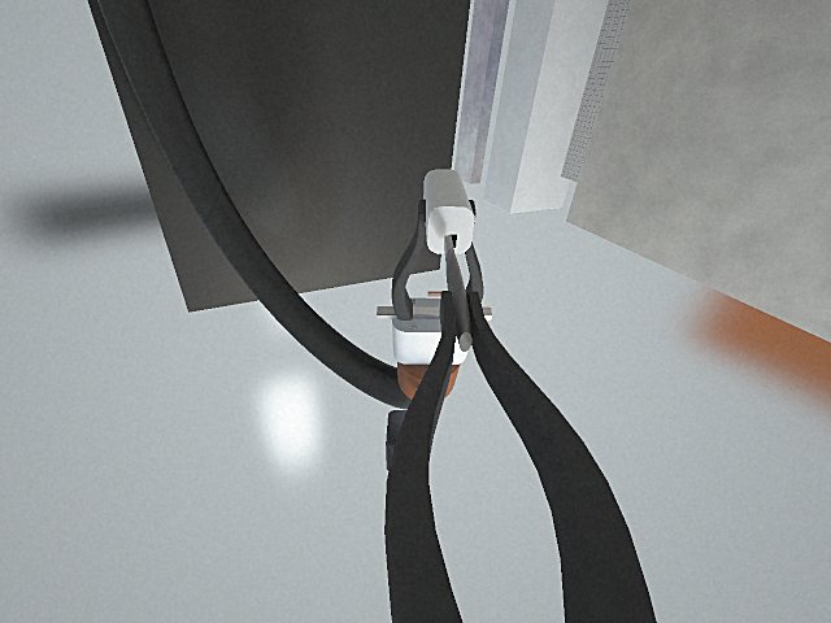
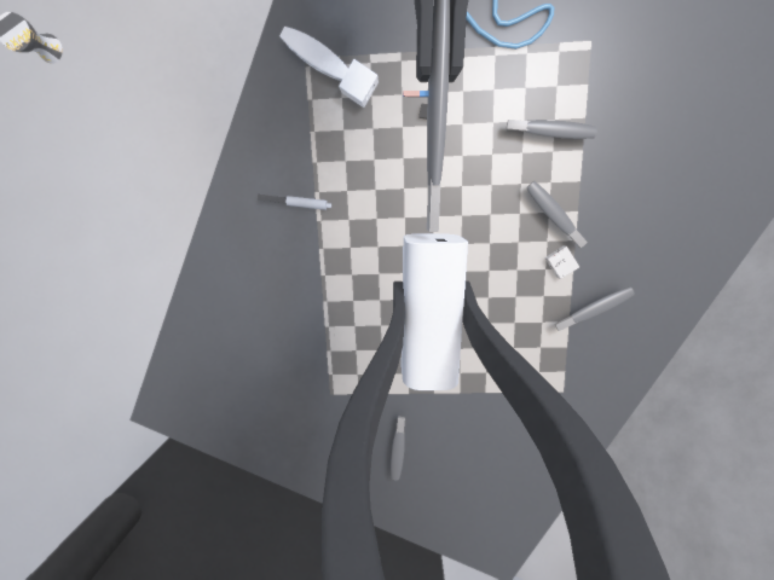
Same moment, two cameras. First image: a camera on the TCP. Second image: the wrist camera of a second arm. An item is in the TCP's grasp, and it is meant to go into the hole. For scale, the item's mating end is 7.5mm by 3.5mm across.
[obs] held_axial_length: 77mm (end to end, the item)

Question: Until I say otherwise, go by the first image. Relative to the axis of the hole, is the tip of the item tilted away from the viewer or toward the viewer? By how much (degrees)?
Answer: 0°

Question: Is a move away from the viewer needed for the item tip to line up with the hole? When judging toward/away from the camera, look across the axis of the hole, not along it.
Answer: Yes

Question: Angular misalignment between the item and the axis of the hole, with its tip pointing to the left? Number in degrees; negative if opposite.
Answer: 0

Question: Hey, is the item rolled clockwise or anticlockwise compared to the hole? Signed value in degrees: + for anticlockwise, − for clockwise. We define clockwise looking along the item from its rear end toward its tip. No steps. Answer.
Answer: 2
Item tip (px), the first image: (447, 241)
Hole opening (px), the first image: (453, 241)
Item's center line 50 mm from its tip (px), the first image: (457, 297)
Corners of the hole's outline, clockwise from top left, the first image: (450, 234), (457, 234), (455, 247), (449, 247)
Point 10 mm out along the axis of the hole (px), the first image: (454, 250)
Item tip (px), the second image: (432, 230)
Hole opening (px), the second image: (441, 240)
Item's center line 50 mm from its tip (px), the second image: (438, 86)
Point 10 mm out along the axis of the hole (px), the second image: (442, 213)
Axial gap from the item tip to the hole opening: 3 mm
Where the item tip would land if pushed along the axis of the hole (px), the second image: (431, 239)
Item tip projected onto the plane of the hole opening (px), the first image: (446, 238)
